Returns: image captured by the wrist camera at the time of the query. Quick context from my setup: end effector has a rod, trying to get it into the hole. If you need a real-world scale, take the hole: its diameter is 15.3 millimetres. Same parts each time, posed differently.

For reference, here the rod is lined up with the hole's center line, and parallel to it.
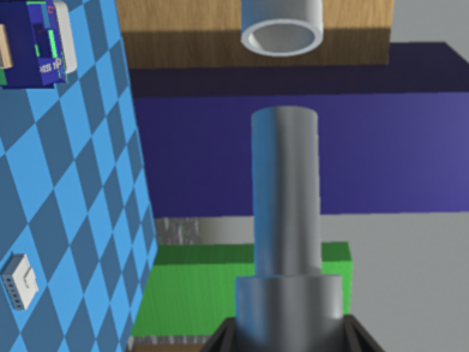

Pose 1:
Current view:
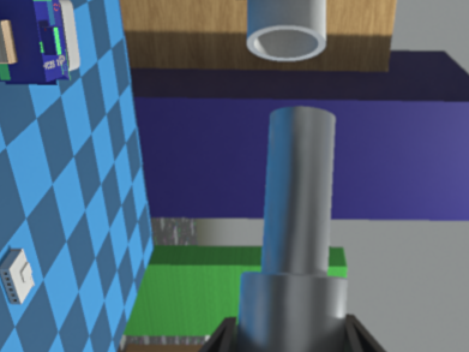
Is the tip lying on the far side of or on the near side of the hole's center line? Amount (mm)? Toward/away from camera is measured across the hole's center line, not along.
Near side, 2.4 mm

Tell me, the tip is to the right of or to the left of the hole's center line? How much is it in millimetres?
Right, 3.8 mm

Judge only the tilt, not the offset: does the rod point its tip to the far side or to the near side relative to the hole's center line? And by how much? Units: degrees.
Far side, 1 degree

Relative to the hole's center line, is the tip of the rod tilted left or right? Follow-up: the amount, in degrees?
Right, 3 degrees

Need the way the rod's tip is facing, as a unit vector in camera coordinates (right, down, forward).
[0.06, -1.00, 0.08]

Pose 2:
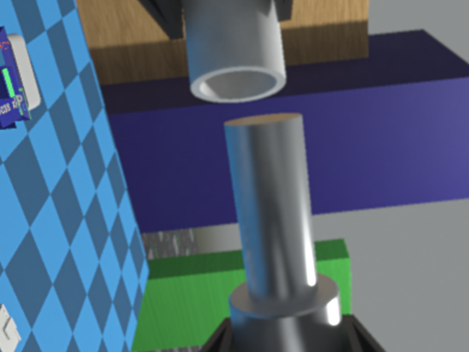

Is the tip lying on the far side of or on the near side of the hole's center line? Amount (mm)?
Near side, 2.8 mm

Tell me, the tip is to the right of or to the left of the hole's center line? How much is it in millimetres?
Right, 4.0 mm

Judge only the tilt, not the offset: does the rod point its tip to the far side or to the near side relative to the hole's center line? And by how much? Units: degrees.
Near side, 23 degrees

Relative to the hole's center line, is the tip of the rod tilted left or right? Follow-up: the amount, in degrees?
Left, 1 degree

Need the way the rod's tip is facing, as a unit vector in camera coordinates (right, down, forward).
[-0.11, -0.94, -0.33]

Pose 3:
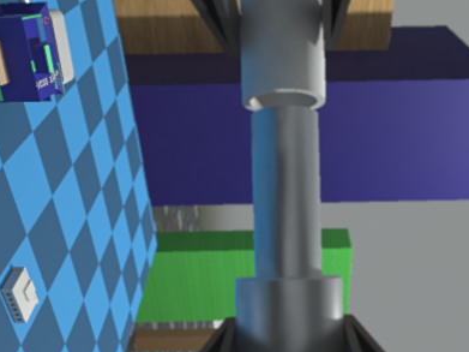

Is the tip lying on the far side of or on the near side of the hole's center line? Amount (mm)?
Near side, 0.1 mm

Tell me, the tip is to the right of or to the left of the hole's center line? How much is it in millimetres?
Right, 0.1 mm

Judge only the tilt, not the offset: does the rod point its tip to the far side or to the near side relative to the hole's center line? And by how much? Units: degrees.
0 degrees

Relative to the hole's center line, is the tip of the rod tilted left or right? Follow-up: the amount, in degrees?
0 degrees

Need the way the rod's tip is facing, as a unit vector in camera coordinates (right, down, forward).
[-0.02, -1.00, 0.03]

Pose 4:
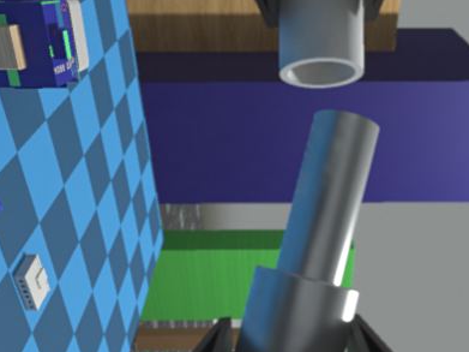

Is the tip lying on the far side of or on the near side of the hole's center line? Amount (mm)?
Far side, 2.0 mm

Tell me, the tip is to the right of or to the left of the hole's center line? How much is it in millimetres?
Right, 5.5 mm

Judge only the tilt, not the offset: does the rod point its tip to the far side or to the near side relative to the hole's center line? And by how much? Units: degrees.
Far side, 2 degrees

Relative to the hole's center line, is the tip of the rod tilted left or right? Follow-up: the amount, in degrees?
Right, 15 degrees

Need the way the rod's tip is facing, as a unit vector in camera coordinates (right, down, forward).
[0.25, -0.97, 0.04]

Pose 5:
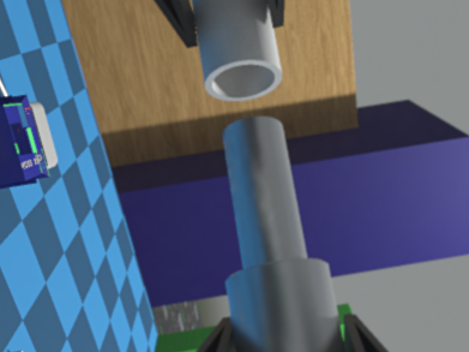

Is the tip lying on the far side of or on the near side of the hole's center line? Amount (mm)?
Far side, 6.0 mm

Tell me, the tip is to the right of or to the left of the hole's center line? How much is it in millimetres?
Right, 0.1 mm

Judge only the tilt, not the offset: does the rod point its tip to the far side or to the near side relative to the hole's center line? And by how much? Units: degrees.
Far side, 4 degrees

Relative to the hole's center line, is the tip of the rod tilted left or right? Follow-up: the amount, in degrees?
0 degrees

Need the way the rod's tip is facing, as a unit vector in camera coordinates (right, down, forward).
[-0.17, -0.95, 0.26]

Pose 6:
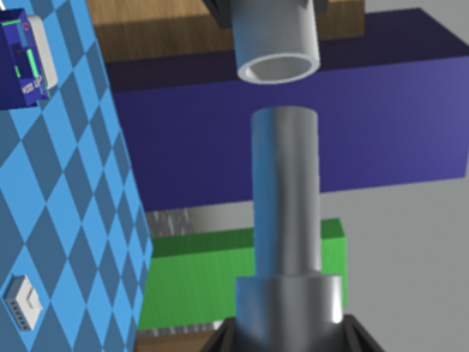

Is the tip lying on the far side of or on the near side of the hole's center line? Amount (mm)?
0.0 mm

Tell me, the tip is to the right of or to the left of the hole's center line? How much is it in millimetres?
0.0 mm

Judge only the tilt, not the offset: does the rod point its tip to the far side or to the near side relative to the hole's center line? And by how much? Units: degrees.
Far side, 3 degrees

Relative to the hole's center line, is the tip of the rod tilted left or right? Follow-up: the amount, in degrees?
Right, 5 degrees

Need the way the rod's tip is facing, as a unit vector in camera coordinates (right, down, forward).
[-0.03, -1.00, 0.06]

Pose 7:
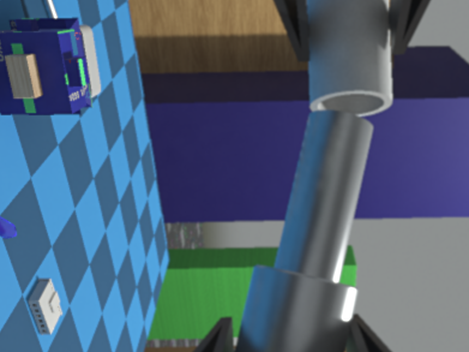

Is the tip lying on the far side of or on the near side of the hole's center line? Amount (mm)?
Near side, 0.3 mm

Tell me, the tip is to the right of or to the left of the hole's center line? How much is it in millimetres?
Left, 2.4 mm

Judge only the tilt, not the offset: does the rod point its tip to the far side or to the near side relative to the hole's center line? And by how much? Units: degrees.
Far side, 3 degrees

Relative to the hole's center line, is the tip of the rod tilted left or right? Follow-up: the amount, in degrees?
Right, 14 degrees

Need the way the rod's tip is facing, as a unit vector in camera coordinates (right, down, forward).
[0.22, -0.97, 0.07]
